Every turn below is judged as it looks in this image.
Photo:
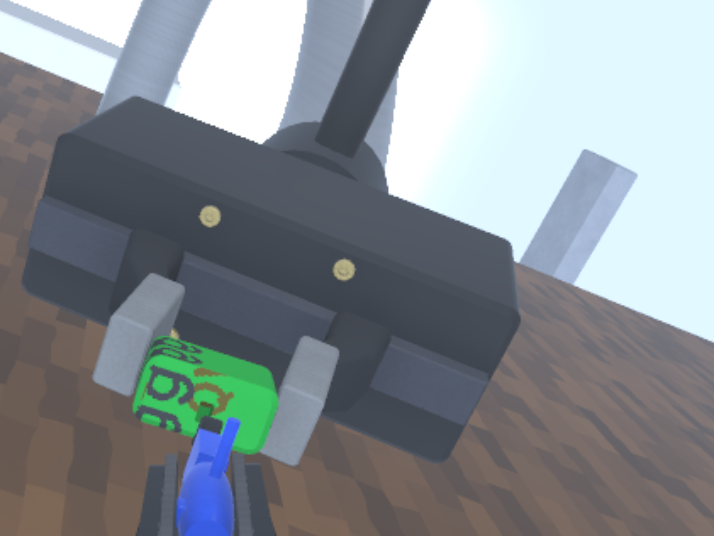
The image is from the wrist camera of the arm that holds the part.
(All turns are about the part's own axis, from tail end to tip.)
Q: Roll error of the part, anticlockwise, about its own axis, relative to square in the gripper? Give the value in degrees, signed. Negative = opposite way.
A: -19

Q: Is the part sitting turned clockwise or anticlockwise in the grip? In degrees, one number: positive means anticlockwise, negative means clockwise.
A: -19
